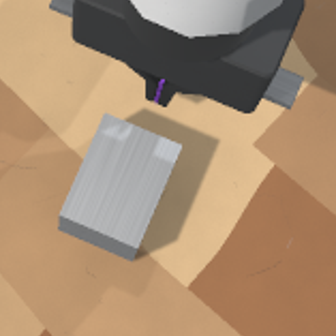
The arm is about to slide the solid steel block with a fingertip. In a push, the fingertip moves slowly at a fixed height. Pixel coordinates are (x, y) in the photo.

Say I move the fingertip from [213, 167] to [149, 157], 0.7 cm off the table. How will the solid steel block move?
It slides, and turns counterclockwise by about 35° (seen from above).
